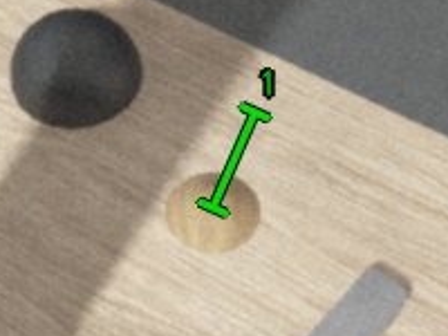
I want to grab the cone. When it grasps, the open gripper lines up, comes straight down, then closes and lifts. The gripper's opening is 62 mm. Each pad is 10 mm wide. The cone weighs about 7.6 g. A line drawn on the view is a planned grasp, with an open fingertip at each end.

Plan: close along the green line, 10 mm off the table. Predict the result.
A finger hits the cone on the way in.
